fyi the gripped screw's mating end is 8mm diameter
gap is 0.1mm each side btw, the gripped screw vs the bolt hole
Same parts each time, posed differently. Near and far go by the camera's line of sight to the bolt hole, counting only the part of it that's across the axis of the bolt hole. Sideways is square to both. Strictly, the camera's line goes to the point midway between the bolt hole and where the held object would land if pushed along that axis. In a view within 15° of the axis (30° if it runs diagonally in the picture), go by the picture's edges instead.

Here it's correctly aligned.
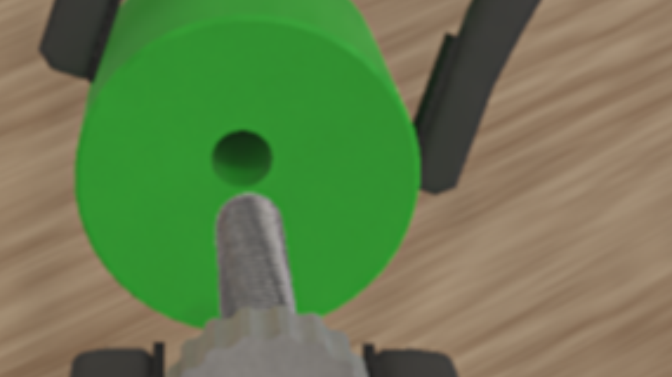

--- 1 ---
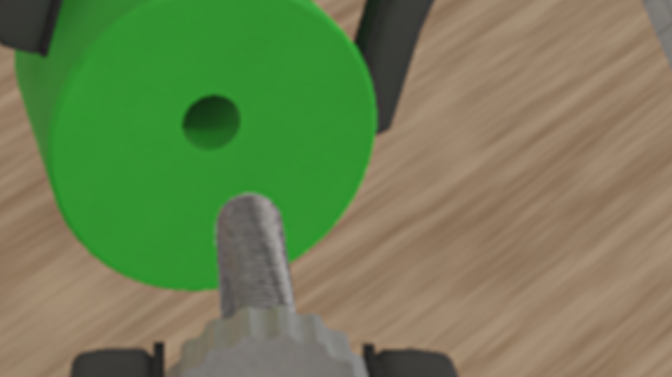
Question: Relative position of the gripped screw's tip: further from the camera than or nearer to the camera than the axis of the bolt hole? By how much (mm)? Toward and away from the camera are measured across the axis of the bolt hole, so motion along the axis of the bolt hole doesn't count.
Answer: Further, 0.2 mm

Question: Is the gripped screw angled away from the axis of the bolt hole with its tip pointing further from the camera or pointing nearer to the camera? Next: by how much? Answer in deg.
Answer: Further, 10°

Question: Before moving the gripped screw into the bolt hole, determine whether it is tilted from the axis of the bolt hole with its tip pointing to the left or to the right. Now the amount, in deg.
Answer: Right, 10°

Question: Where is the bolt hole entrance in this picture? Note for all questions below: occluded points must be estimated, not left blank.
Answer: (211,122)
